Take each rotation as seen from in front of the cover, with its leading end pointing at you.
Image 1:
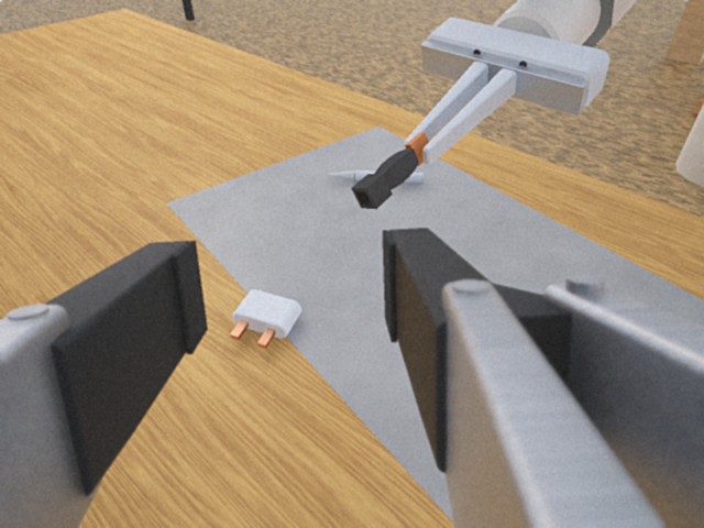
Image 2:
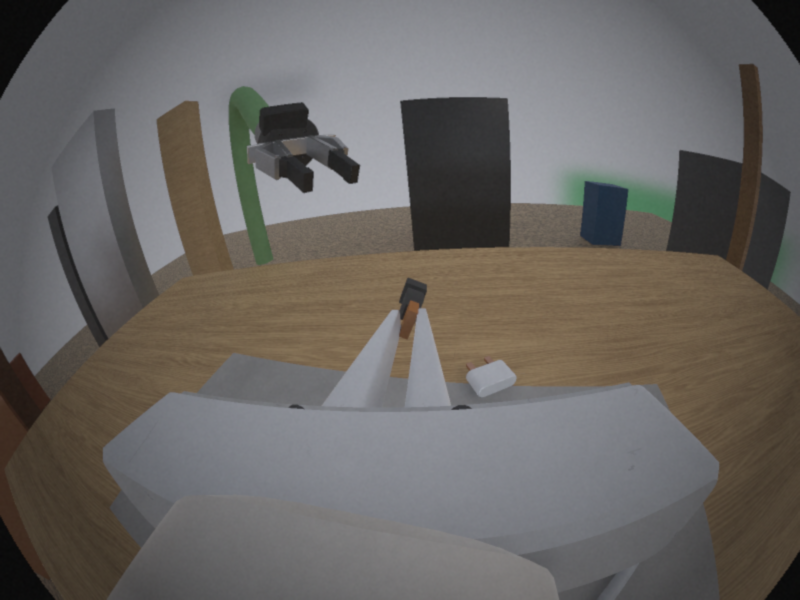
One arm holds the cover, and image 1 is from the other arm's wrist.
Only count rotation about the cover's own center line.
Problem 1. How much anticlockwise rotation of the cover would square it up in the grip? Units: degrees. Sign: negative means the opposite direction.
-24

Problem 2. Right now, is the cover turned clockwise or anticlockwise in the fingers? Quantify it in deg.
anticlockwise, 24 degrees
